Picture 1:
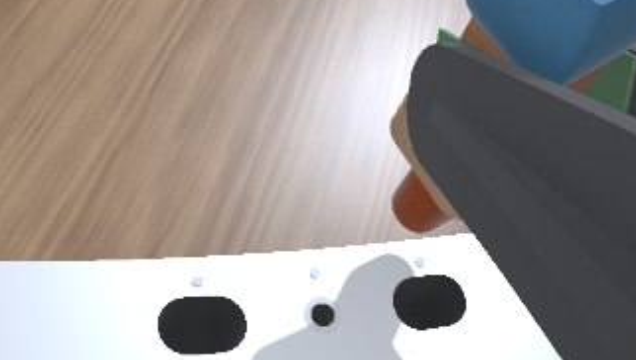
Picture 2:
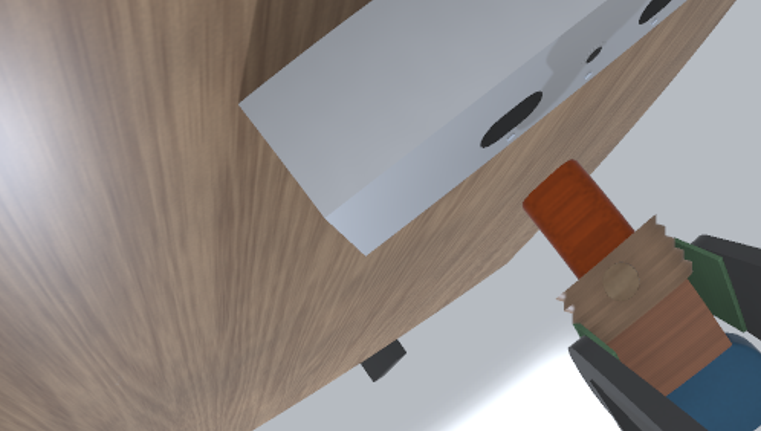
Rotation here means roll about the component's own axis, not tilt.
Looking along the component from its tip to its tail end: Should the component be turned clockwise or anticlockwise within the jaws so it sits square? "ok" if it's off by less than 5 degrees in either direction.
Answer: Anticlockwise

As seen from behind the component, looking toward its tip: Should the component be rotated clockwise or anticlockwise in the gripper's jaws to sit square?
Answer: Clockwise
